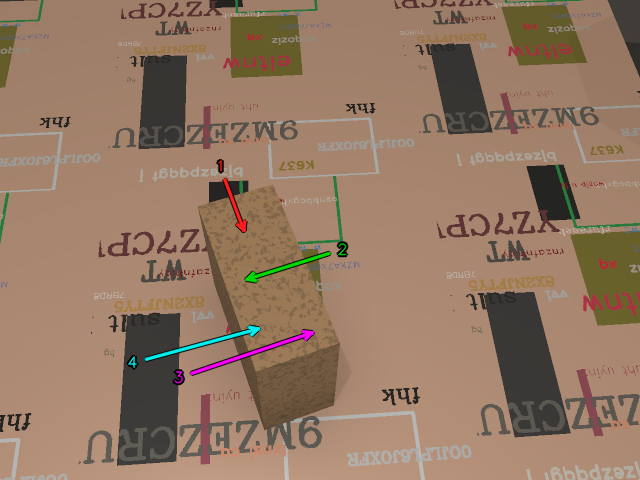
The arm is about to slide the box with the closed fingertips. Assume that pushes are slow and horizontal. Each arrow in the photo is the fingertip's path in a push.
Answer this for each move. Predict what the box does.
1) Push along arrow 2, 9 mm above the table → It slides, and turns counterclockwise by about 25° (seen from above).
